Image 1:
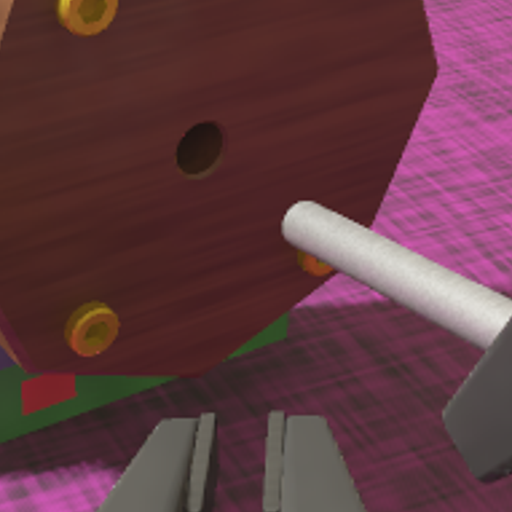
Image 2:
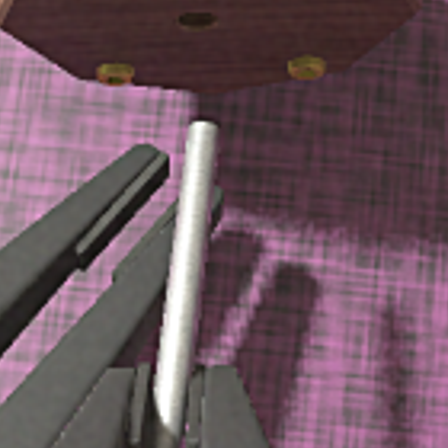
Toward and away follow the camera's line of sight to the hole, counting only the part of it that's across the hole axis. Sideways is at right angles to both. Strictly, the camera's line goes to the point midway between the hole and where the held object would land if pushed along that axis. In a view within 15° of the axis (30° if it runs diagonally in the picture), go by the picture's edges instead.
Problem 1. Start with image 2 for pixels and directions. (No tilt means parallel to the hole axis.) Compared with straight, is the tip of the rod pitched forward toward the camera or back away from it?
The tip is pitched back away from the camera.
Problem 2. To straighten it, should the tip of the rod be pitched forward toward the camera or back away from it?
The tip should be pitched forward toward the camera.
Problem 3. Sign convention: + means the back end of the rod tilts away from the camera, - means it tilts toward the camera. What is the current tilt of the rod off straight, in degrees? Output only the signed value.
-13
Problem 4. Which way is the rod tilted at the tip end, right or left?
Right
